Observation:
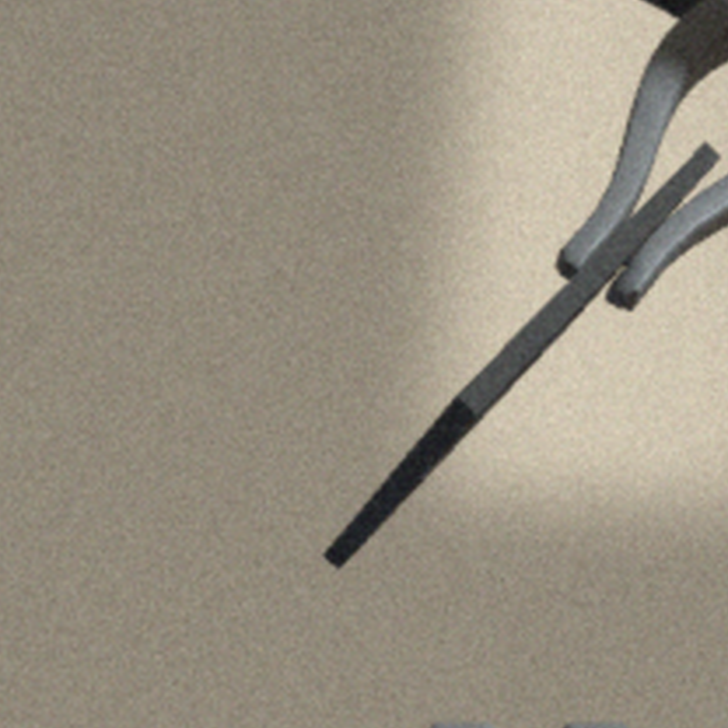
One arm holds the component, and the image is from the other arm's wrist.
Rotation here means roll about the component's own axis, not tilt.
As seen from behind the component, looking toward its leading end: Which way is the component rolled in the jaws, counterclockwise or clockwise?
Counterclockwise
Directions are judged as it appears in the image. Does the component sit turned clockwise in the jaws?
Yes
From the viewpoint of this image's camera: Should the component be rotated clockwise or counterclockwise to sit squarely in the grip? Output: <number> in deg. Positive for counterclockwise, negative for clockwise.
18
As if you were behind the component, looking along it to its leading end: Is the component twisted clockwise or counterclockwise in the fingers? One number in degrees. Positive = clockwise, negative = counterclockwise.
-18
